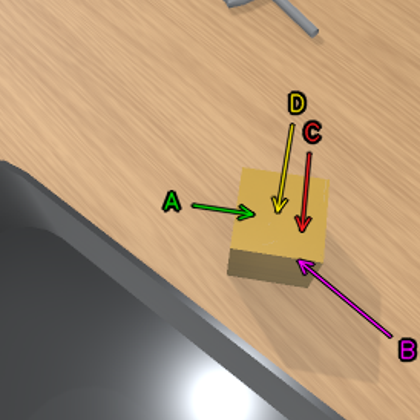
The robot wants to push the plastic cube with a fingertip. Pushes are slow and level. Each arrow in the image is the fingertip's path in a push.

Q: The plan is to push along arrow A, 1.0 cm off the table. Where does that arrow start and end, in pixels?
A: From [193, 205] to [252, 214]

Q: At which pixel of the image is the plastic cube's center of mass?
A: [275, 229]

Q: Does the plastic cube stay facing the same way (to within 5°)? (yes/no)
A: no
